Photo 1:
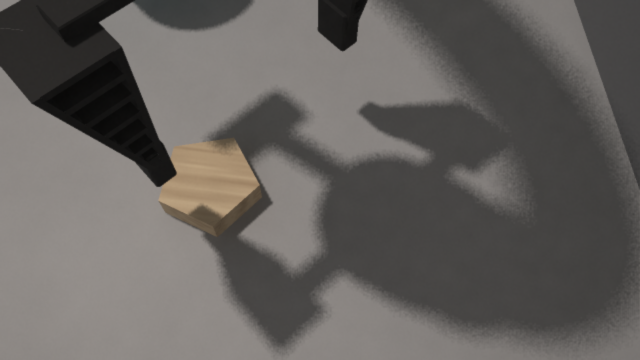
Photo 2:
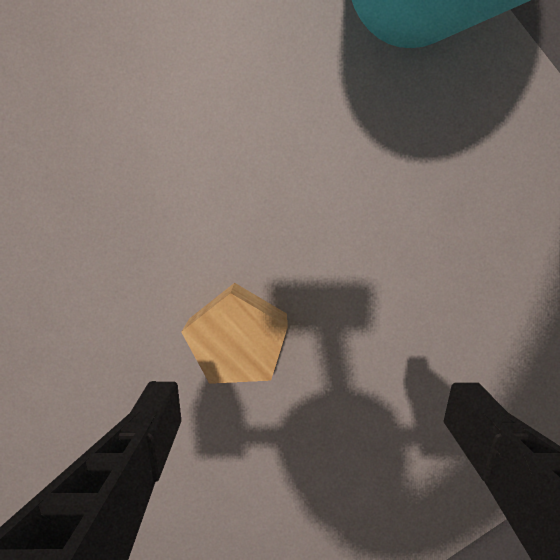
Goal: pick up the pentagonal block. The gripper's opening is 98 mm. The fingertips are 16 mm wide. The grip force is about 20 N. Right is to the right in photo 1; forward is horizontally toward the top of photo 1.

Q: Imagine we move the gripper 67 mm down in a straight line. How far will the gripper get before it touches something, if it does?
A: About 40 mm
